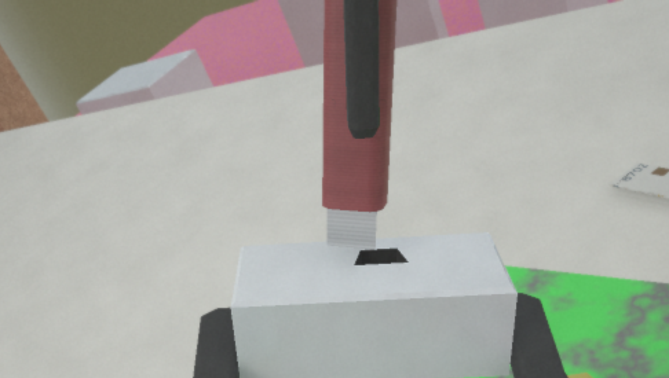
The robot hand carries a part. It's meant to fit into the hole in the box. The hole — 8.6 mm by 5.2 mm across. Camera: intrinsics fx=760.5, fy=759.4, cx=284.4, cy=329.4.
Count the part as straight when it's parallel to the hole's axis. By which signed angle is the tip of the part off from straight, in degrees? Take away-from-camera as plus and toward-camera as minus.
-7°
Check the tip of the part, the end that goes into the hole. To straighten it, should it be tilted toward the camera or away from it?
Away from it
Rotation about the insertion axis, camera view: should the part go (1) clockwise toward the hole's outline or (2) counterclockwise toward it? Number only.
2
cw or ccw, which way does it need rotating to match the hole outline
ccw
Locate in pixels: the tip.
(353, 243)
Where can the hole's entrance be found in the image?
(379, 256)
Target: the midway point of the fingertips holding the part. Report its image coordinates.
(359, 116)
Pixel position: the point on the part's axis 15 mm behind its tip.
(356, 151)
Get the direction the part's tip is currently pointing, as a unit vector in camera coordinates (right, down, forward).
[0.01, 0.90, 0.43]
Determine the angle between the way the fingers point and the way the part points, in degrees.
8°
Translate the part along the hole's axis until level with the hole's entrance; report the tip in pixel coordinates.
(354, 257)
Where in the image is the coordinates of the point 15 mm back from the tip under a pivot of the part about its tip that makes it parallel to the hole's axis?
(351, 154)
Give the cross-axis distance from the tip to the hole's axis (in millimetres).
4.2 mm
